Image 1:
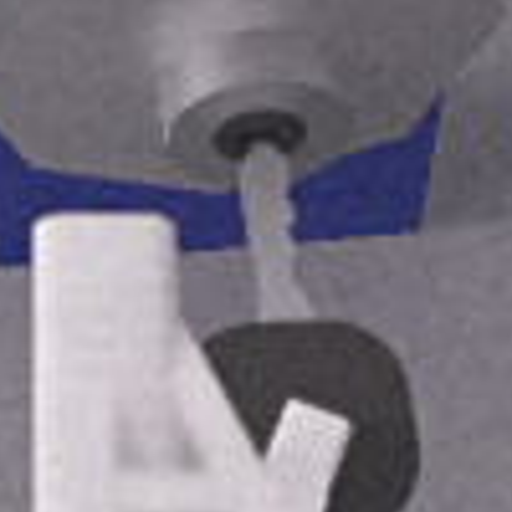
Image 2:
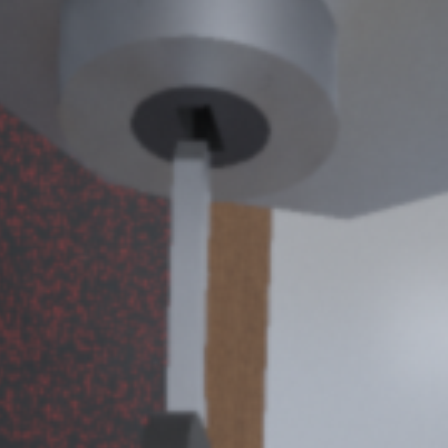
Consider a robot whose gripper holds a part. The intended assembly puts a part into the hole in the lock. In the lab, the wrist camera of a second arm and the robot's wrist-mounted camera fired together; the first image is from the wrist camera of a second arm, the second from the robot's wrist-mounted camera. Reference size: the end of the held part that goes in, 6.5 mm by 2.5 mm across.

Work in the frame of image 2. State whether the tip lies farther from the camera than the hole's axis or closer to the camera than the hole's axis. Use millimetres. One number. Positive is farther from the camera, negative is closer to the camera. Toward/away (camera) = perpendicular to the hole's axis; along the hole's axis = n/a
0
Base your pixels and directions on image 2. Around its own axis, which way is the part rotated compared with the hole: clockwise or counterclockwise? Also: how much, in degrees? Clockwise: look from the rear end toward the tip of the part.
5° clockwise
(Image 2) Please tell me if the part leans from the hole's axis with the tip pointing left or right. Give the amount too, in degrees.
1° right
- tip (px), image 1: (262, 149)
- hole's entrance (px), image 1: (259, 136)
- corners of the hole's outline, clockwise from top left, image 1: (232, 131), (287, 127), (286, 140), (232, 145)
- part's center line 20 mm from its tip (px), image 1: (280, 283)
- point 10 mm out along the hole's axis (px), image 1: (268, 200)
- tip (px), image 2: (193, 148)
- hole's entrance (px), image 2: (201, 129)
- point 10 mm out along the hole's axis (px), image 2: (201, 235)
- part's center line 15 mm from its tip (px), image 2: (189, 309)
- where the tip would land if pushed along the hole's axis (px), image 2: (193, 131)
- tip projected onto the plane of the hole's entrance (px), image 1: (261, 139)
